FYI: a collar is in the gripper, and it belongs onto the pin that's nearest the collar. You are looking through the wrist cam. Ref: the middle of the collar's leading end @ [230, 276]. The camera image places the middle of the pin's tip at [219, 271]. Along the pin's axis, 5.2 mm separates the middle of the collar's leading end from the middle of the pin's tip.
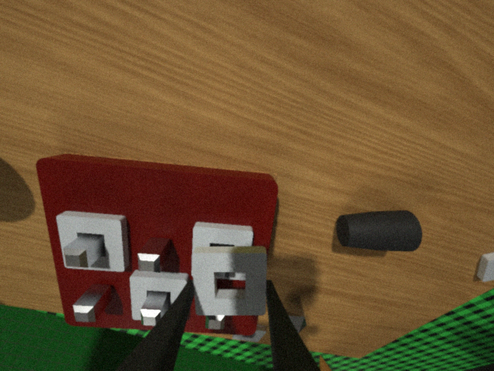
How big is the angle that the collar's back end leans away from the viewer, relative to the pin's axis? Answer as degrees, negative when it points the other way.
-3.1
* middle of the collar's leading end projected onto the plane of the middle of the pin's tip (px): [231, 269]

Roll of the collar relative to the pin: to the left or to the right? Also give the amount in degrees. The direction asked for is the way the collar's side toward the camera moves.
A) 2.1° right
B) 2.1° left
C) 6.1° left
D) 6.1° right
C

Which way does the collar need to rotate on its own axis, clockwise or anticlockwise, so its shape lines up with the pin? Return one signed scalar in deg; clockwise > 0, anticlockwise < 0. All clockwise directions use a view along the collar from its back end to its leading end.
+6.1

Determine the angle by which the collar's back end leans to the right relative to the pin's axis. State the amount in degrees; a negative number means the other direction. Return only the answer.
-1.8

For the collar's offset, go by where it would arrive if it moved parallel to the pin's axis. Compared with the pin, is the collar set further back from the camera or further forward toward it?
Further forward

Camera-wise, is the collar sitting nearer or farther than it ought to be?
nearer

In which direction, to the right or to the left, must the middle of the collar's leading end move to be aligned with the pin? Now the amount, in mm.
left, 5.7 mm

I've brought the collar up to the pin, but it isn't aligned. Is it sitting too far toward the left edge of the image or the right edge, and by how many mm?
The right edge, 5.7 mm
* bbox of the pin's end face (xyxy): [212, 265, 225, 276]
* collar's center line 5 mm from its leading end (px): [230, 284]
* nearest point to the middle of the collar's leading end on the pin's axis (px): [217, 279]
